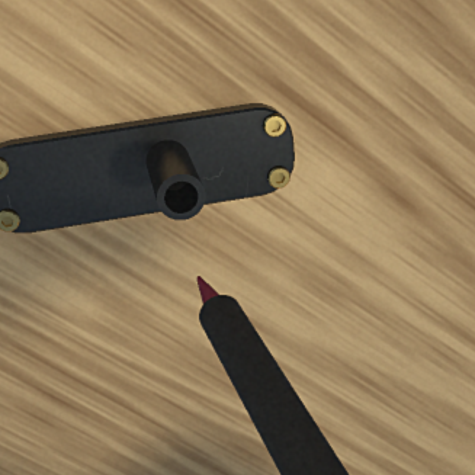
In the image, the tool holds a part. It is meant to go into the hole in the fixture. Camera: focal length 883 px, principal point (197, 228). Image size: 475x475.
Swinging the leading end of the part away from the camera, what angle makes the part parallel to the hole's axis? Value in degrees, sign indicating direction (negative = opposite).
2
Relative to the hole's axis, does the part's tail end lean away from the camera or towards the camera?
away
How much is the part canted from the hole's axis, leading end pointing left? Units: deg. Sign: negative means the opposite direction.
6
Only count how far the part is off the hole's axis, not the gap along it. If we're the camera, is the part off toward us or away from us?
away from us
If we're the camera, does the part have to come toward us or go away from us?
toward us
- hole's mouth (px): (181, 197)
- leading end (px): (198, 278)
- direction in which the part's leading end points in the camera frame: [-0.24, -0.37, 0.90]
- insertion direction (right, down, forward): [-0.14, -0.37, 0.92]
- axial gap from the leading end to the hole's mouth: 24.3 mm
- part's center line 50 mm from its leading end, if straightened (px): (239, 397)
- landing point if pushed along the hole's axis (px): (185, 237)
